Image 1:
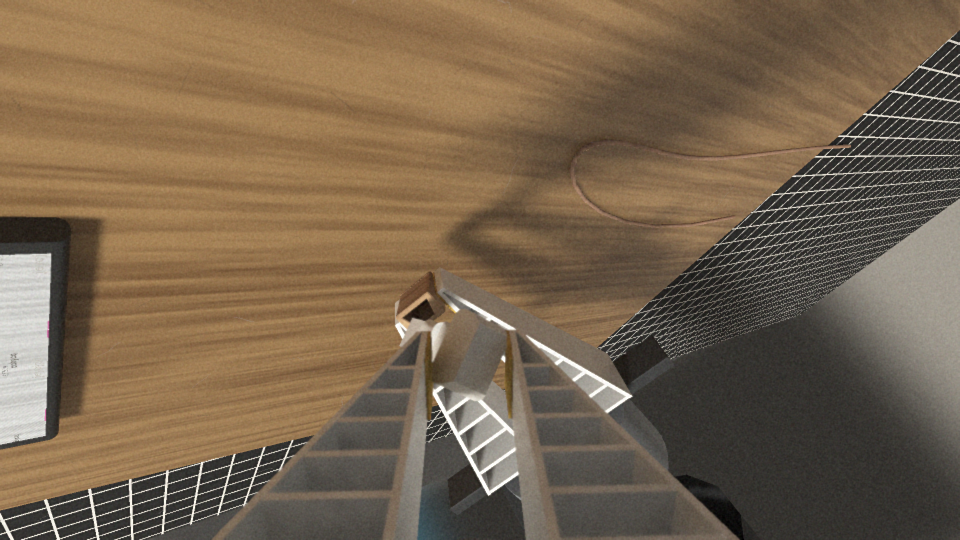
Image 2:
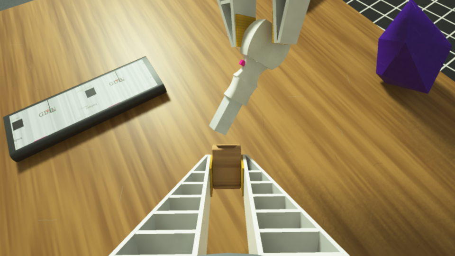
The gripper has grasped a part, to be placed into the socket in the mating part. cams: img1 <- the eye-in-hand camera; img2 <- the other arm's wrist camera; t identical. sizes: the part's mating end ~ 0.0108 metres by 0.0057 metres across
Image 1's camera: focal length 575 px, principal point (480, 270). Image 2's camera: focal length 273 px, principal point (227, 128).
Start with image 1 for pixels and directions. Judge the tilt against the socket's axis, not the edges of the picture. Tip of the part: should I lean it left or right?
Right.
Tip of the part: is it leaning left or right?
Left.
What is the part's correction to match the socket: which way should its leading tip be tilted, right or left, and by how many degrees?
Right, 18 degrees
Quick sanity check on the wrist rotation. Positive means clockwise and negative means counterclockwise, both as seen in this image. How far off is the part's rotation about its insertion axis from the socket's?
-19°
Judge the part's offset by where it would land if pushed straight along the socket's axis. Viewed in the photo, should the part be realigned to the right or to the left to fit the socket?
Right
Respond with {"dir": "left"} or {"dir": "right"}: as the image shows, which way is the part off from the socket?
{"dir": "left"}
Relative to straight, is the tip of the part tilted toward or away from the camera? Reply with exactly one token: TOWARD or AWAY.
AWAY
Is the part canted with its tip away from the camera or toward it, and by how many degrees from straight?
Tip away from the camera, 23°
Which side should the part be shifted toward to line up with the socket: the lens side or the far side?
the lens side
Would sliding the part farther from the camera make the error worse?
Yes
